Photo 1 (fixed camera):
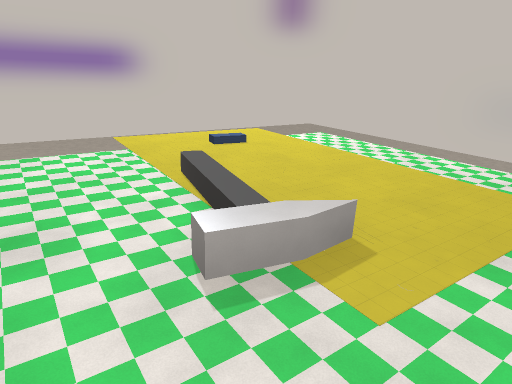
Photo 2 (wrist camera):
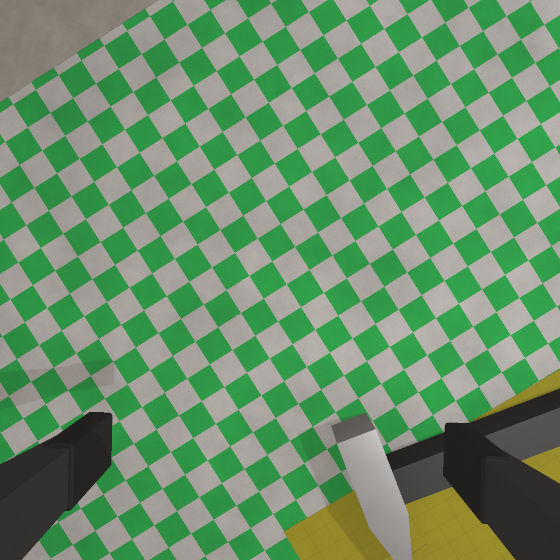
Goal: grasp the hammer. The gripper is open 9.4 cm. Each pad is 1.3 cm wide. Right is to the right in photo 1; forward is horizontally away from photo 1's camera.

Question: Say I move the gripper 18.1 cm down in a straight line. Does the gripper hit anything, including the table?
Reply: Yes
